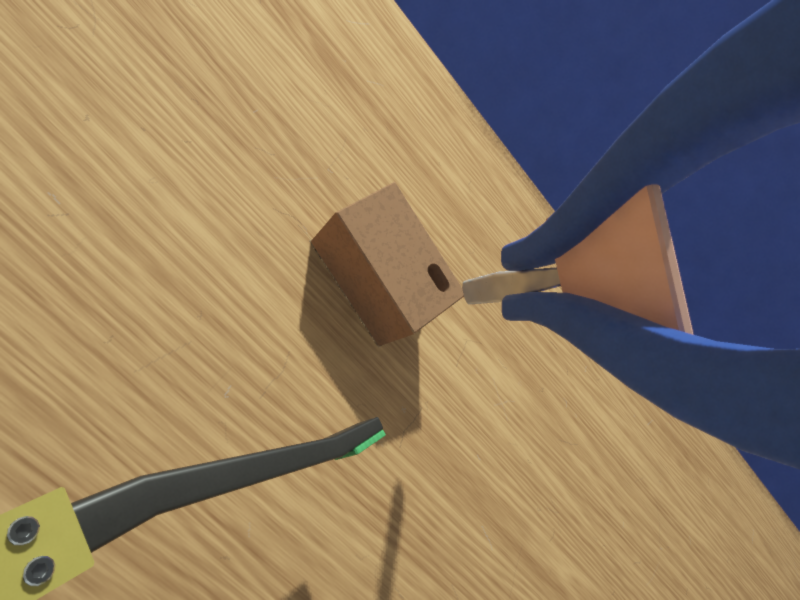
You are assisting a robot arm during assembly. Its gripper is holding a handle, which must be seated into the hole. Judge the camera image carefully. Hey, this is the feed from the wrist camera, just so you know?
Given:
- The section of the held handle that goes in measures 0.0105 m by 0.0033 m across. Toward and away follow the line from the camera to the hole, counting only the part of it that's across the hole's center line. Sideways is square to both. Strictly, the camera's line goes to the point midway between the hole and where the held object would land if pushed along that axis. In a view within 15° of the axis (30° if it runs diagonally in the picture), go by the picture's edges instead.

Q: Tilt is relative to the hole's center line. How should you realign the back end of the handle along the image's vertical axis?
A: Tilt it up
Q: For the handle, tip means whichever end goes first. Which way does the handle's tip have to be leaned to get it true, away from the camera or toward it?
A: Toward
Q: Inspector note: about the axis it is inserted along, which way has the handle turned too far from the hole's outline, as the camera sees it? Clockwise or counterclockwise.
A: clockwise
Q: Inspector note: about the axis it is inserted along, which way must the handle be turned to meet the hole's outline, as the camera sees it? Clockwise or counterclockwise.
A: counterclockwise
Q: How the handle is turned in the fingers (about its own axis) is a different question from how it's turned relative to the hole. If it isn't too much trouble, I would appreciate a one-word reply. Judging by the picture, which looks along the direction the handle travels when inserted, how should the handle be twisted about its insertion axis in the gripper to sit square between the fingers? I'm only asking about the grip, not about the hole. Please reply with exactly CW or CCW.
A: CW
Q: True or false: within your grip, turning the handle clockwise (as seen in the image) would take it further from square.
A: False
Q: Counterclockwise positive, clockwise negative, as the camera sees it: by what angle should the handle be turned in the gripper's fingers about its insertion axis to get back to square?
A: -13°
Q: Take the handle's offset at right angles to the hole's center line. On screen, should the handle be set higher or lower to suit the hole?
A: higher
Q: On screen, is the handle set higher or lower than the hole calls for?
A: lower
